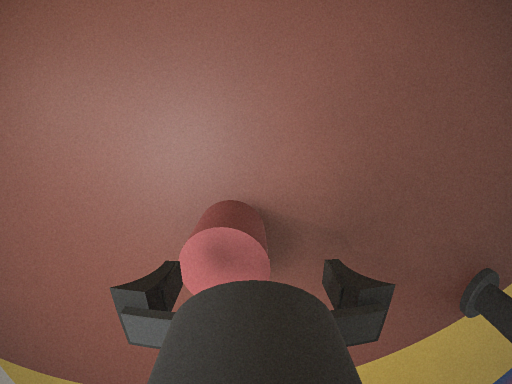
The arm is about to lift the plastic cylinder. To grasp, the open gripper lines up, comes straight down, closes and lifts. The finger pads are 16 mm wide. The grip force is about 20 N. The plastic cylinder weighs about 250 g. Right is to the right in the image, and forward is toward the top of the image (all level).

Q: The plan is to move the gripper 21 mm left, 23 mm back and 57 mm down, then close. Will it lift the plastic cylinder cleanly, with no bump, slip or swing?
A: Yes

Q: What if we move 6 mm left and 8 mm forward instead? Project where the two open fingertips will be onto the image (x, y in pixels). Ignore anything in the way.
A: (168, 259) and (313, 259)

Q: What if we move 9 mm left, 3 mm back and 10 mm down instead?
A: (172, 268) and (303, 269)

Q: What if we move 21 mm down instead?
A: (189, 256) and (314, 255)

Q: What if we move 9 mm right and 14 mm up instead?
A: (192, 287) and (346, 282)

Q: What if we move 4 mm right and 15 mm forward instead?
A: (185, 248) and (332, 246)

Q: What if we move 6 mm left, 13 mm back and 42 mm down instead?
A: (190, 259) and (298, 258)

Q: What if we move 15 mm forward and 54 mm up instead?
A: (140, 310) and (365, 308)

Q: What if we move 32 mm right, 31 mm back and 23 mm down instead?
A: (241, 295) and (352, 288)
